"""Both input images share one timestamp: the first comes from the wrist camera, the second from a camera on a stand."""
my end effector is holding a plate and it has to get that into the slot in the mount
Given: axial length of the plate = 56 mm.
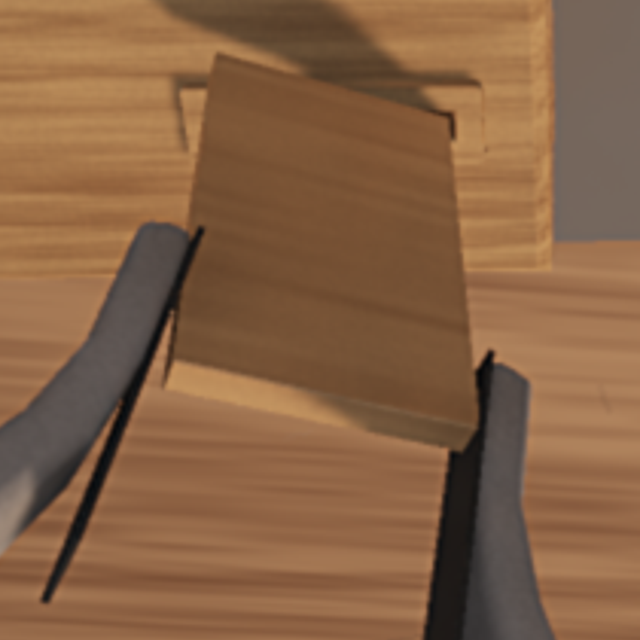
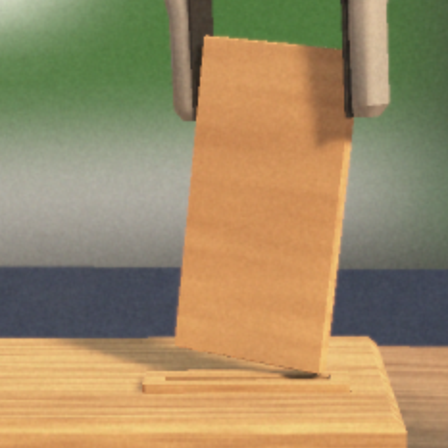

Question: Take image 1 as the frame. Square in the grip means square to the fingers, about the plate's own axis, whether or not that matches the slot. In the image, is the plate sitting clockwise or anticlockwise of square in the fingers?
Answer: anticlockwise

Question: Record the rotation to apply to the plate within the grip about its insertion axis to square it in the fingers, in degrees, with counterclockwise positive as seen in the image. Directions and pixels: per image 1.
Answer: -6°

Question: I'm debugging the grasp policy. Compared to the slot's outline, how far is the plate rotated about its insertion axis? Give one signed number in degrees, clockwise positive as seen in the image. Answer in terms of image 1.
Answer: 23°

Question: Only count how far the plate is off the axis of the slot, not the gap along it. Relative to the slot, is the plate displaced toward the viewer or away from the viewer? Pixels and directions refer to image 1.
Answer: Toward the viewer

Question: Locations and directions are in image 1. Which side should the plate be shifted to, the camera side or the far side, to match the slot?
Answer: The far side, 5 mm.

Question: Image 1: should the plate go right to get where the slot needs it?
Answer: yes

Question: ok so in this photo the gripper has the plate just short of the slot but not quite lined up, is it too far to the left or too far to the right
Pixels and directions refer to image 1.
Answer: too far to the left

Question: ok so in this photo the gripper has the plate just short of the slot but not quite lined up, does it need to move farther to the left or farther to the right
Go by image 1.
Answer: farther to the right

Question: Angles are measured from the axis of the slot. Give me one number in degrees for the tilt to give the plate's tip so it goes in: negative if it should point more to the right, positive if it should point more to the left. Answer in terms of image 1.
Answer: -6°
